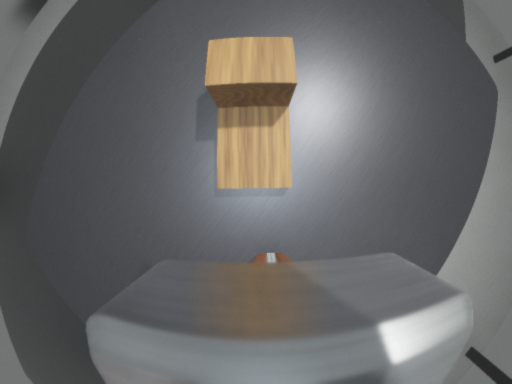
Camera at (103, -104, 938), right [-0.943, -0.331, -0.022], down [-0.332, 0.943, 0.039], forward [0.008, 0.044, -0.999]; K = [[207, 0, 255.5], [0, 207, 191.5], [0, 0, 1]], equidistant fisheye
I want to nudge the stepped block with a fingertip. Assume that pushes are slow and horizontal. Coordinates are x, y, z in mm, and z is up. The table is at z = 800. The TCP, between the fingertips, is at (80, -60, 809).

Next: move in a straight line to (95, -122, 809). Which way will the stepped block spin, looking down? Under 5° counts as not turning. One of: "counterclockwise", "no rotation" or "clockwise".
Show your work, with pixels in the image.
The push goes from (270, 258) to (282, 159).
In the image, it goes mostly up.
The center of mass is at (252, 100). Projected to the push's height, it's at (253, 105).
The push's line passes right of the center of mass.
Pushing up, right of the center of mass, turns it counterclockwise.
Answer: counterclockwise
